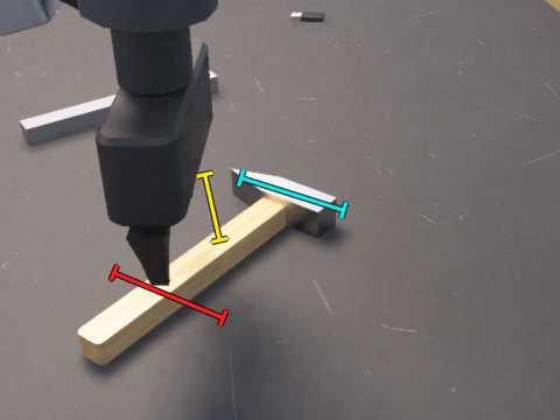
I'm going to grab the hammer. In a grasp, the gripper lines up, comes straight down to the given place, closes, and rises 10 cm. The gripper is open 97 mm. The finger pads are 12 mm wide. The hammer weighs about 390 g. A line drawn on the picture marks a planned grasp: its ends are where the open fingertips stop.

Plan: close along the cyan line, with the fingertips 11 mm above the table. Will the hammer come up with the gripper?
No
